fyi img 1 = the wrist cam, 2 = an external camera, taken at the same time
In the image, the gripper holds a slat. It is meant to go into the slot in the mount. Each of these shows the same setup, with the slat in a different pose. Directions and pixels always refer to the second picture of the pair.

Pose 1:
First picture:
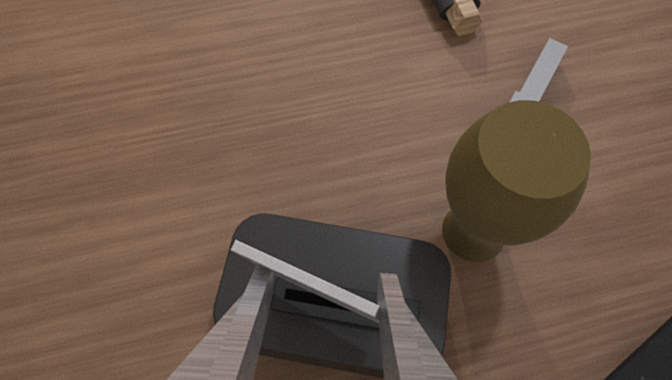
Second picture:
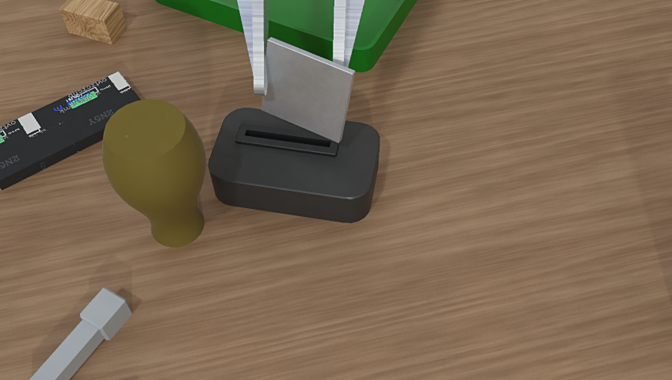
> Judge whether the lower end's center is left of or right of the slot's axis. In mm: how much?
Right, 7.4 mm
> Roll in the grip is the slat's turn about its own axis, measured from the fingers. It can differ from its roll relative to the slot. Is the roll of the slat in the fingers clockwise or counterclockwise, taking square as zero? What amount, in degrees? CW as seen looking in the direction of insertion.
Clockwise, 22°
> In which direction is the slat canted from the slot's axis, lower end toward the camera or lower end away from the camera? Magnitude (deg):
Toward, 7°
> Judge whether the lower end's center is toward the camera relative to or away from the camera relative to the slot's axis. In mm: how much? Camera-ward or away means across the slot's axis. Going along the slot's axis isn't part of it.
Toward, 1.9 mm
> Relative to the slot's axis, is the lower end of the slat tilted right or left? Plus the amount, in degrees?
Left, 9°
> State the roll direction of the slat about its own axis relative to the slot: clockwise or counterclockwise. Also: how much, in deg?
Clockwise, 15°
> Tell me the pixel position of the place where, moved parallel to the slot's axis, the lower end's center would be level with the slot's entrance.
[302, 140]
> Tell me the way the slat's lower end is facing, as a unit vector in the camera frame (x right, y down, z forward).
[-0.14, 0.69, 0.71]

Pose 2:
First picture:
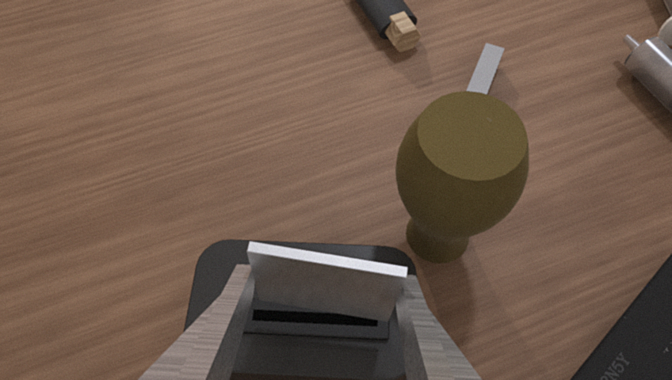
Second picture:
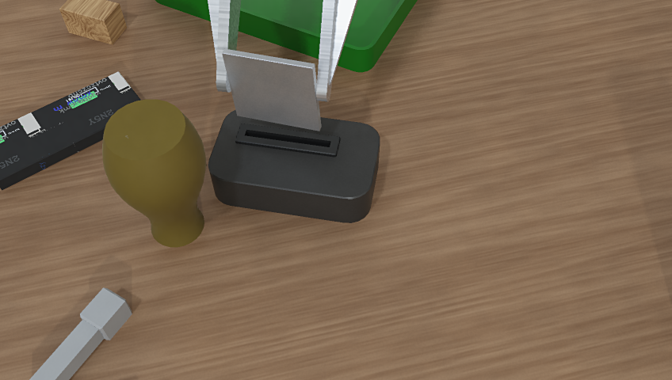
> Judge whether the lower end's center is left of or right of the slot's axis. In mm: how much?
Left, 3.6 mm
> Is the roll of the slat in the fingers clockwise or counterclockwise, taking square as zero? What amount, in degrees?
Clockwise, 6°
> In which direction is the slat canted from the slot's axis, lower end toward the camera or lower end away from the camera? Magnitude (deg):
Toward, 1°
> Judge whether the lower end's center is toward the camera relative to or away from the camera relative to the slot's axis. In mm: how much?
Away, 0.8 mm
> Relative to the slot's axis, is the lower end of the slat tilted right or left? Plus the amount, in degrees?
Right, 3°
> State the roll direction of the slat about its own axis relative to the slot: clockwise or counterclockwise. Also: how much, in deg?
Clockwise, 6°
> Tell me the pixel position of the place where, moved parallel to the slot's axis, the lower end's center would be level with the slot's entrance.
[280, 137]
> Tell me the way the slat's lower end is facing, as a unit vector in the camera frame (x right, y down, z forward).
[0.06, 0.60, 0.80]

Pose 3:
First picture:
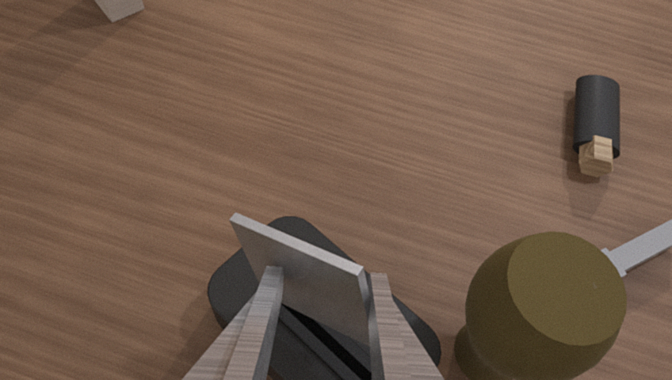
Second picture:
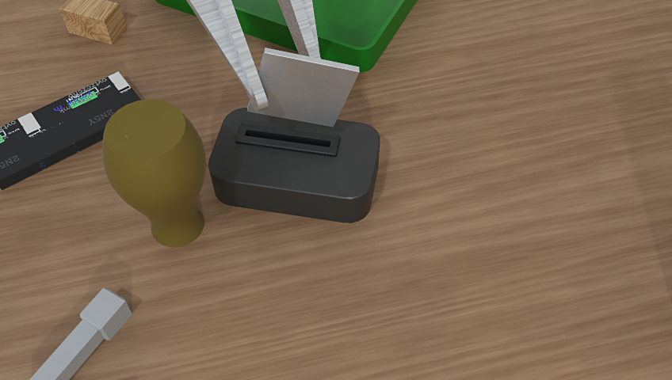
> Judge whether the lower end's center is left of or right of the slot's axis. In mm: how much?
Right, 2.6 mm
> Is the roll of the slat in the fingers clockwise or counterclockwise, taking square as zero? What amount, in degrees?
Clockwise, 29°
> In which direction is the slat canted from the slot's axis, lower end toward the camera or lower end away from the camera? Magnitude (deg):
Away, 5°
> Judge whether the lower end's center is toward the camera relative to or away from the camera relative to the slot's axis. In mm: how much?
Toward, 0.5 mm
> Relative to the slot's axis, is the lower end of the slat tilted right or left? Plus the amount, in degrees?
Left, 17°
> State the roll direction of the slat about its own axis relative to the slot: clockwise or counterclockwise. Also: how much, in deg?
Counterclockwise, 11°
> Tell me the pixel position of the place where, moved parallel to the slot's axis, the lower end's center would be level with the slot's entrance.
[292, 138]
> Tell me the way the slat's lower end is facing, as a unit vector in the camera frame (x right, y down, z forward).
[-0.29, 0.52, 0.80]

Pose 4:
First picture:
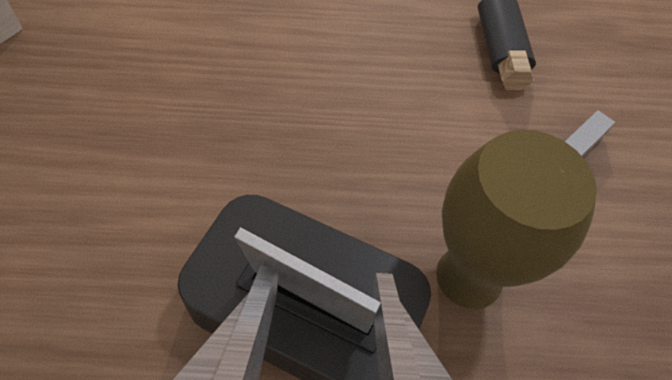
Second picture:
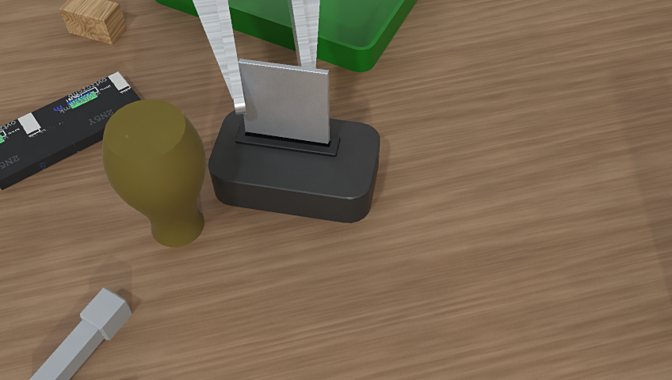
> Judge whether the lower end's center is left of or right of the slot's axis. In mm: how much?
Left, 0.1 mm
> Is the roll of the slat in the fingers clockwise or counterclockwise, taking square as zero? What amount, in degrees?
Clockwise, 25°
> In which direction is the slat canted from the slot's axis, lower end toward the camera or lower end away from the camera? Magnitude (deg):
Toward, 10°
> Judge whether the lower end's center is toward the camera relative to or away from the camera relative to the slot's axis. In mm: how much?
Toward, 0.5 mm
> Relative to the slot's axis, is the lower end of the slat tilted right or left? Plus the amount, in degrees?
Left, 2°
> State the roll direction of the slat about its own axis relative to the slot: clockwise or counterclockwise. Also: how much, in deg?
Clockwise, 2°
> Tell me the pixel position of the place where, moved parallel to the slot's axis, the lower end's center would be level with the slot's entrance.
[287, 139]
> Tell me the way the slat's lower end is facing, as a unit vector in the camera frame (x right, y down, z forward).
[0.00, 0.72, 0.69]

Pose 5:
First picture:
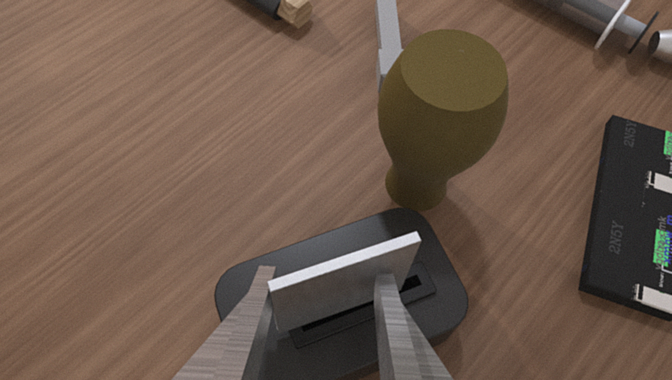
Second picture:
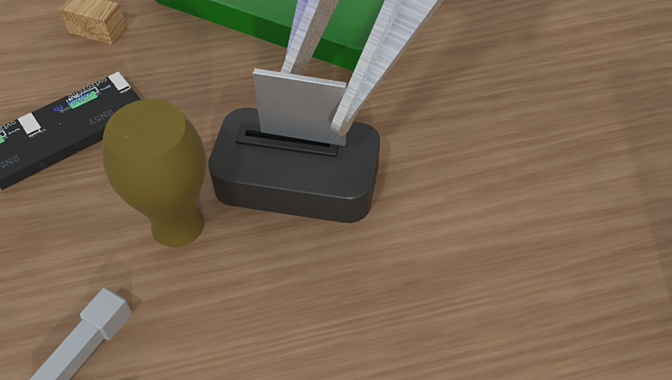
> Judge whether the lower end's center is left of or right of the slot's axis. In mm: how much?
Right, 8.1 mm
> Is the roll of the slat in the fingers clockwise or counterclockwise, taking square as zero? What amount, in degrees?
Counterclockwise, 24°
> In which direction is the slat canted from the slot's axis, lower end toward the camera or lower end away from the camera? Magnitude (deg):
0°
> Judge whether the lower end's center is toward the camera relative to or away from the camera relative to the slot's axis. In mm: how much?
Toward, 2.7 mm
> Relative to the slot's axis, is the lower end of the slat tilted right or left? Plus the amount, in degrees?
0°
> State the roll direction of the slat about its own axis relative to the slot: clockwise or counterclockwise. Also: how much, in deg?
Clockwise, 2°
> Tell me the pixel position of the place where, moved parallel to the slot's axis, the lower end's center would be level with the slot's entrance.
[303, 141]
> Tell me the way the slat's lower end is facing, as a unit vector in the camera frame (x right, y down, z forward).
[0.01, 0.59, 0.81]

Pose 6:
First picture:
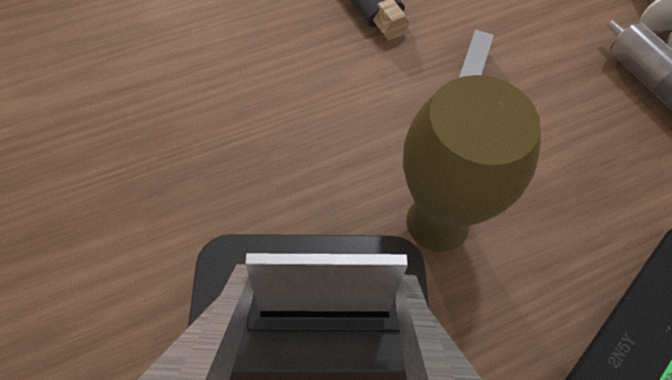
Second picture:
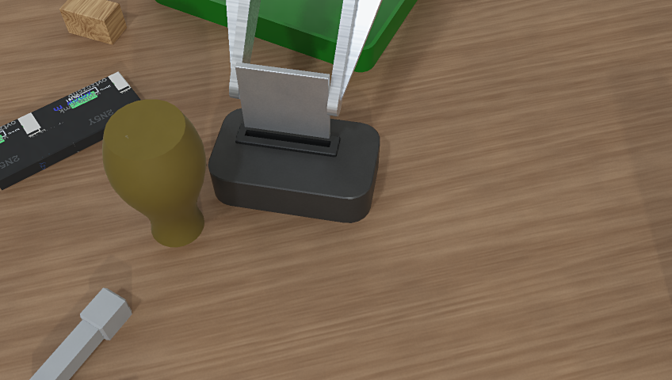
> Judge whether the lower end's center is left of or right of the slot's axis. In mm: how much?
Right, 0.2 mm
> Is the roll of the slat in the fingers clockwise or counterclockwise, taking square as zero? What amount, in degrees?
Counterclockwise, 3°
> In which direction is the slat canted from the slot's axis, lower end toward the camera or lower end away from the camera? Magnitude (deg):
0°
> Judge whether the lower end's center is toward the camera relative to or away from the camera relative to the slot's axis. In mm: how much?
0.0 mm
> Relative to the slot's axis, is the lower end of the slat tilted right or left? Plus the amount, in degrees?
0°
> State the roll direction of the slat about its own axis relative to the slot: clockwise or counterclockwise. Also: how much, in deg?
0°
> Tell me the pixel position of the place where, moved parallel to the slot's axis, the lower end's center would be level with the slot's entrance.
[288, 138]
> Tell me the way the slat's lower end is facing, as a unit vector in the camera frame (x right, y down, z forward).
[0.00, 0.59, 0.81]
